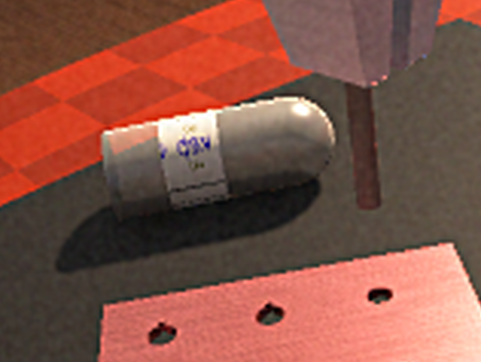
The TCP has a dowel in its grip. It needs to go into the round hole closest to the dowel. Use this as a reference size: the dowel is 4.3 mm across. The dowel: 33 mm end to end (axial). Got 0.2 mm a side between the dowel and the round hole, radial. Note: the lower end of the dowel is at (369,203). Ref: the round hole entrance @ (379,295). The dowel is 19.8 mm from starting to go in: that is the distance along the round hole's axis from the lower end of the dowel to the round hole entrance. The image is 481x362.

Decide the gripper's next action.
It's lined up and straight, so guide it straight in.
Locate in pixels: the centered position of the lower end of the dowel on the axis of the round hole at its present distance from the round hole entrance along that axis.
(369,203)
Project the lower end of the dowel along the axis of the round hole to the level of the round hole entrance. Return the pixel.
(379,295)
